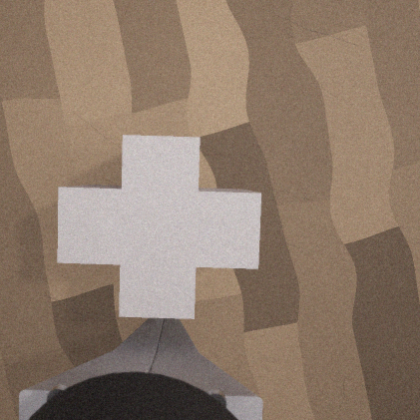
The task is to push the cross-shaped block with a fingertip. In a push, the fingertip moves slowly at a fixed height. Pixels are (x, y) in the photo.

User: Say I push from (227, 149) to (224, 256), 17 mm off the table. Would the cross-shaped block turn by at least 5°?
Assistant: Yes
